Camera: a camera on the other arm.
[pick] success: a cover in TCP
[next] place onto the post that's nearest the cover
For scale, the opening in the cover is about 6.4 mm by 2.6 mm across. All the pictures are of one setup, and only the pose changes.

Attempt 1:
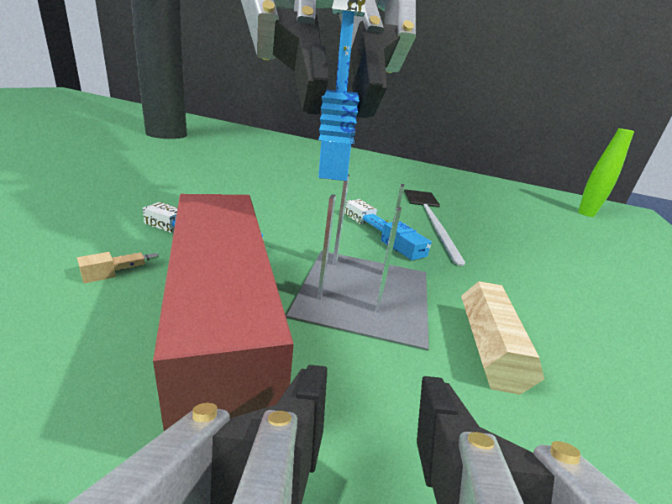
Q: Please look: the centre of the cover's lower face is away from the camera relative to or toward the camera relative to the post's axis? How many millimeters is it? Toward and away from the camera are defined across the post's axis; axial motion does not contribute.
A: Toward, 2.4 mm
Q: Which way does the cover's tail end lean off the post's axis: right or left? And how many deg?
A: Left, 1.5 deg
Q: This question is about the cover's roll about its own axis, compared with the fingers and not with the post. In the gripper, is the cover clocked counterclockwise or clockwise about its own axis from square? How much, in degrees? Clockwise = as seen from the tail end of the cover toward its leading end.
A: Clockwise, 14.6 deg
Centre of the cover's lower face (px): [333, 174]

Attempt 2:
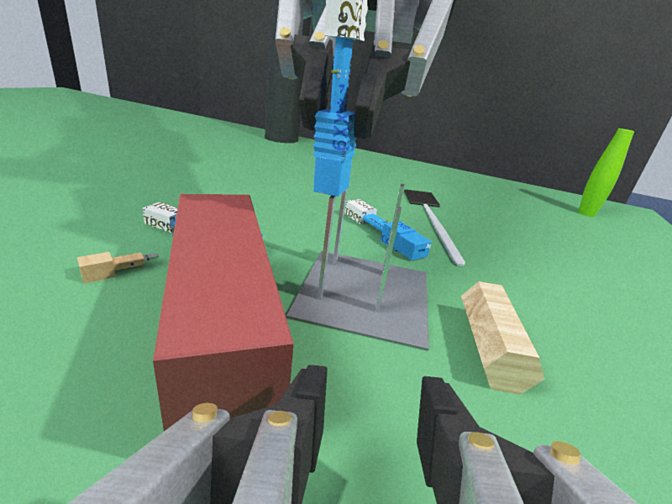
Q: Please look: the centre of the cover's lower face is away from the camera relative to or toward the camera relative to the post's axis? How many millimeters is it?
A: Away, 1.0 mm
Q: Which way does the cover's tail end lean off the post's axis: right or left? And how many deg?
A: Left, 1.9 deg
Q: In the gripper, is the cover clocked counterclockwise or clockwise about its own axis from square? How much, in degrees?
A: Clockwise, 9.5 deg
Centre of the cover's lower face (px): [331, 189]

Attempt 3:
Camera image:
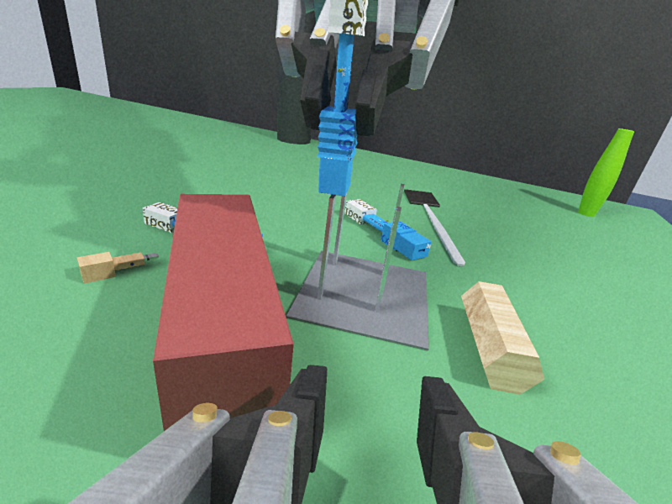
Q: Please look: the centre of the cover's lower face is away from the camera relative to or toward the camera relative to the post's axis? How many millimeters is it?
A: Toward, 1.1 mm
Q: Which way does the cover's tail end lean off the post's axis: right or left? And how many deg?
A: Left, 2.5 deg
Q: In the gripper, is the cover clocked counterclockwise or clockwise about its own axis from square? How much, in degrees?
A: Counterclockwise, 1.0 deg
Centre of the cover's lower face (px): [334, 188]

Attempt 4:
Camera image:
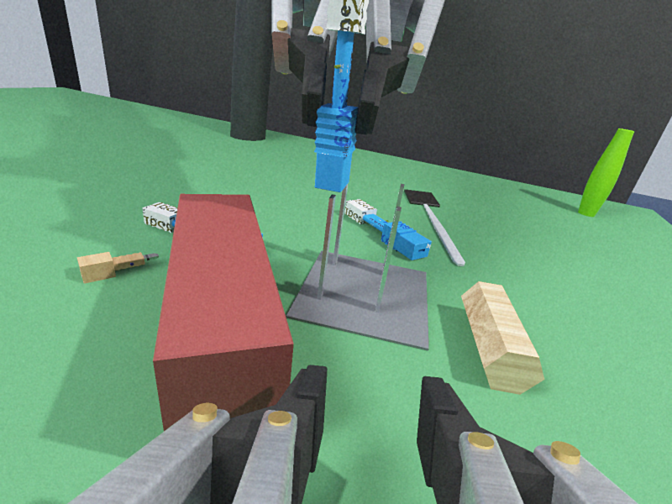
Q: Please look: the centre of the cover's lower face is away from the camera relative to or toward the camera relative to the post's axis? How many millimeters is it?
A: Away, 1.0 mm
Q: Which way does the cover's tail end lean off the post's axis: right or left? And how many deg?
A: Left, 1.7 deg
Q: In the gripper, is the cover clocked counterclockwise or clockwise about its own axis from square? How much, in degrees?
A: Clockwise, 12.4 deg
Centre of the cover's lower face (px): [332, 185]

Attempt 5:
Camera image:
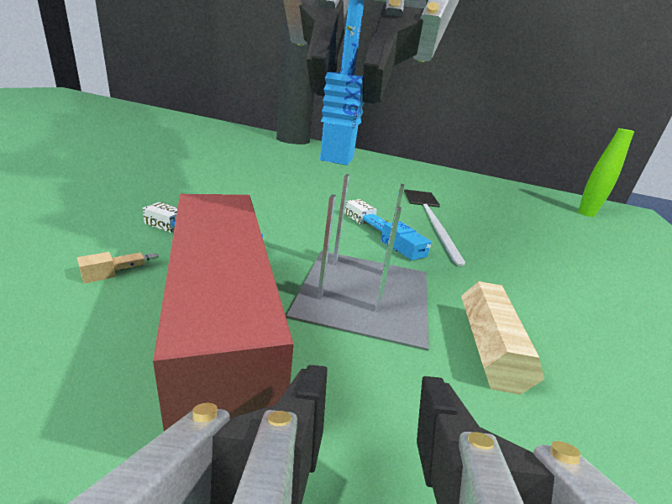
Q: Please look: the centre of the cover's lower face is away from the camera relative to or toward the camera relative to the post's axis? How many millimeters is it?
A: 0.0 mm
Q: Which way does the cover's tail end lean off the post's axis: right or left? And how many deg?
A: 0.0 deg
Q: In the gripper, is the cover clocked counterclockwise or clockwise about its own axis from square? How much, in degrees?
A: 0.0 deg
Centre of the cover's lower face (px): [337, 159]

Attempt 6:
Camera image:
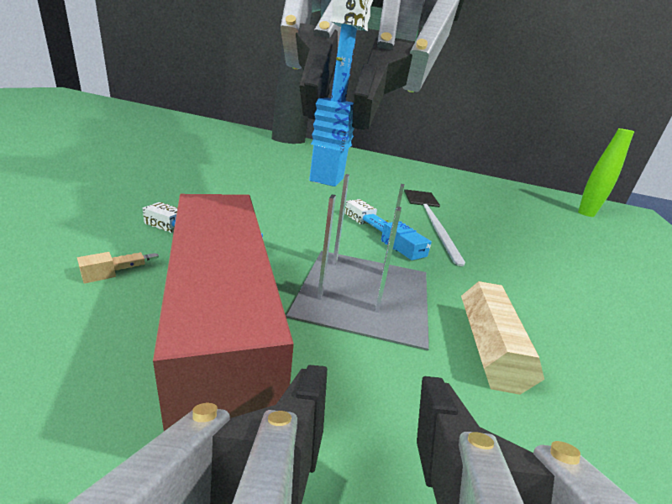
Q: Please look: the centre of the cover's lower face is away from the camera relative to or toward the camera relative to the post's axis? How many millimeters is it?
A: Away, 1.4 mm
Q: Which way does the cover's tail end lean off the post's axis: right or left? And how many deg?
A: Right, 1.9 deg
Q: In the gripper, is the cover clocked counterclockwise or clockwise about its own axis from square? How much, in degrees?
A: Clockwise, 2.9 deg
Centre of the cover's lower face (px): [326, 179]

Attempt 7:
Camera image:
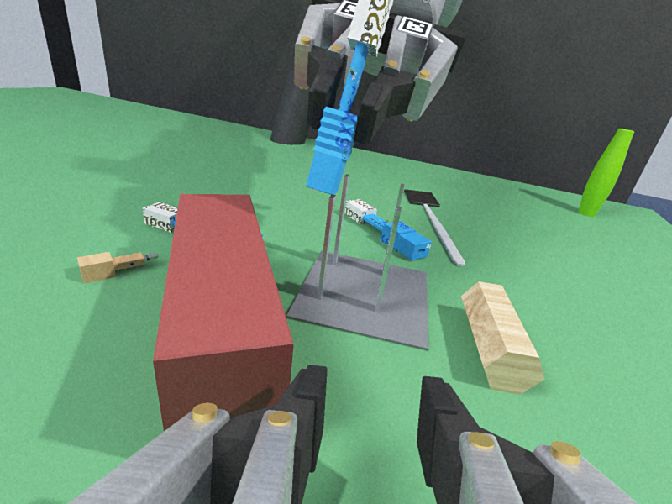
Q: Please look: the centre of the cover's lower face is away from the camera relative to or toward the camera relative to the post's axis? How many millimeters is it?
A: Toward, 2.8 mm
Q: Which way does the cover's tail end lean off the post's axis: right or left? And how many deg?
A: Right, 9.6 deg
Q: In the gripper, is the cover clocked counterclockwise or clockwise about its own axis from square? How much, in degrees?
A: 0.0 deg
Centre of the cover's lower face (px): [322, 190]

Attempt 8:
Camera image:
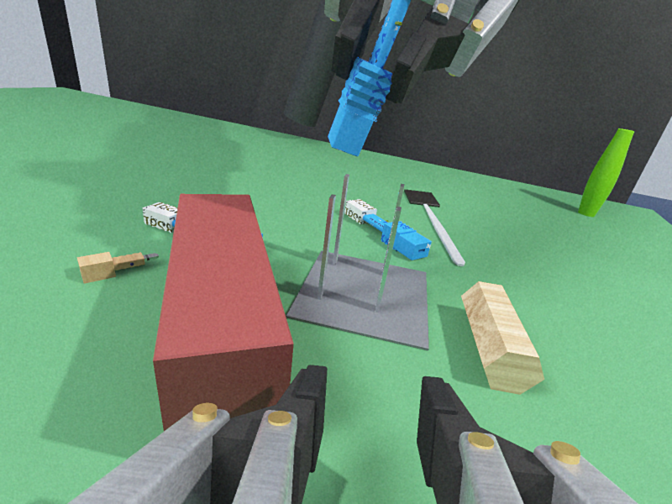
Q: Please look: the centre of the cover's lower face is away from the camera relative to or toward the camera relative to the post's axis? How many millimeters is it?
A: Toward, 0.1 mm
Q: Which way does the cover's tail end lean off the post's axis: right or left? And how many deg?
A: Right, 14.8 deg
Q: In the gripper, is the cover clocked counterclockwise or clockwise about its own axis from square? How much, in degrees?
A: Counterclockwise, 23.0 deg
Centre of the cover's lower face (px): [342, 146]
